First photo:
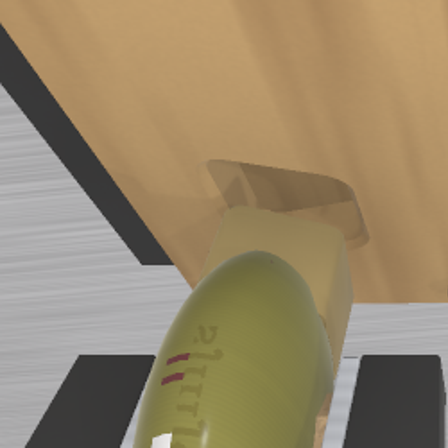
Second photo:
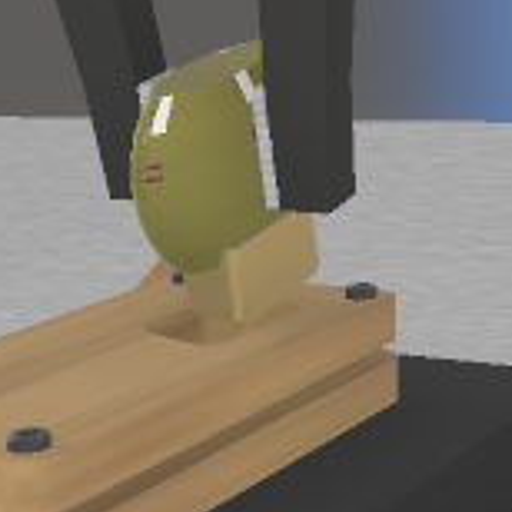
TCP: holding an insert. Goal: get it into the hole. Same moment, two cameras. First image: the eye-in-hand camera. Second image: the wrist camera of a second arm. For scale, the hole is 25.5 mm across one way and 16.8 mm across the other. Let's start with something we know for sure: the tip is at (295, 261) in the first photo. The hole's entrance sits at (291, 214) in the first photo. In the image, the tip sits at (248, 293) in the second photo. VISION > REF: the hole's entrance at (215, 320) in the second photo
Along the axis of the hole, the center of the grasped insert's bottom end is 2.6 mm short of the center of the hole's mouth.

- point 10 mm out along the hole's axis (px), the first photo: (275, 286)
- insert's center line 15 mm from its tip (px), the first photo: (266, 359)
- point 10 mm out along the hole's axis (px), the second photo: (214, 258)
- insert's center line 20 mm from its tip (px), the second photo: (232, 180)
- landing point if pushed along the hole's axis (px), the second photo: (248, 308)
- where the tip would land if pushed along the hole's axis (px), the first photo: (298, 244)

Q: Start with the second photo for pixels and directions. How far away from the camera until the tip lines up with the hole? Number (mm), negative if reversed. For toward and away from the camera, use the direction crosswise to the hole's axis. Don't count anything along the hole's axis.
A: -6.5

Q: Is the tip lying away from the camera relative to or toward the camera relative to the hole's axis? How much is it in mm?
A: 6.5 mm away

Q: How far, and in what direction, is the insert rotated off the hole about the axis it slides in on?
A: 2 degrees clockwise

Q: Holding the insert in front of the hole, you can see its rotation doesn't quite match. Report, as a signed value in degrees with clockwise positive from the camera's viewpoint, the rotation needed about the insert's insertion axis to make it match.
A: -2 degrees

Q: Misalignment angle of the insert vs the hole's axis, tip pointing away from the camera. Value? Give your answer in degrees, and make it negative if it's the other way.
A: 10

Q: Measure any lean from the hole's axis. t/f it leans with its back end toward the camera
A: true

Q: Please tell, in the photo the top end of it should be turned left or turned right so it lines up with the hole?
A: right

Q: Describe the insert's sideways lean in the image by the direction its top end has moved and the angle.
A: Left, 6°

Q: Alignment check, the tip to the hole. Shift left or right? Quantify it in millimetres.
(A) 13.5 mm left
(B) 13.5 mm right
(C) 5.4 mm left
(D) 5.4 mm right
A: C

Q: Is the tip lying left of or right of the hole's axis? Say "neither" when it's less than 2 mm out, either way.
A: right
